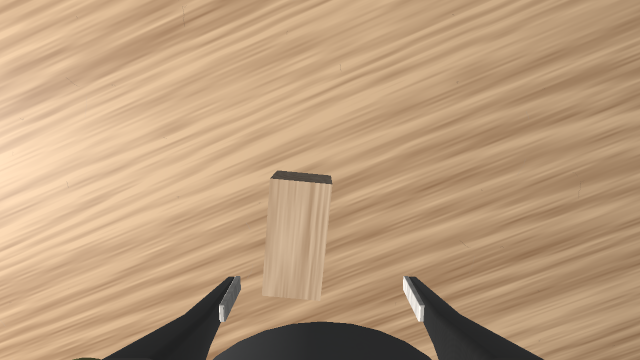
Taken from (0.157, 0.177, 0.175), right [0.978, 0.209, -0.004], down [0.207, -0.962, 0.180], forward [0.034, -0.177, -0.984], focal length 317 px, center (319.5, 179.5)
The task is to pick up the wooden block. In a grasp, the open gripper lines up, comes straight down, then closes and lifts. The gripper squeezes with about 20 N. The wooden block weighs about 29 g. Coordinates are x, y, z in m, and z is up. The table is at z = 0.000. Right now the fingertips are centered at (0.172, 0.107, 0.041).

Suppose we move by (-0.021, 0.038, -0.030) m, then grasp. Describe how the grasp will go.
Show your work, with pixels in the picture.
Open fingertips: (227, 180) and (368, 180)
Their height above the table: 0.011 m
Way in: clear.
The fingers overlap it by 0.015 m from their tips.
Width at the pads: 0.030 m
Once gripped, the pads press on it head-on.
Weight: about 29 g
Center of mass: (297, 232), 0.029 m horizontally from the middle of where it's gripped
The pads can hold that.
Answer: It's held firmly, and lifts cleanly.

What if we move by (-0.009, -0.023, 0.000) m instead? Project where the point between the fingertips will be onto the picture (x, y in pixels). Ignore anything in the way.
(292, 322)

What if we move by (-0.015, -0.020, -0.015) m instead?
(285, 297)

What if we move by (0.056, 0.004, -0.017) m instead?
(429, 280)

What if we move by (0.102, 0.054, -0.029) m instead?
(533, 200)
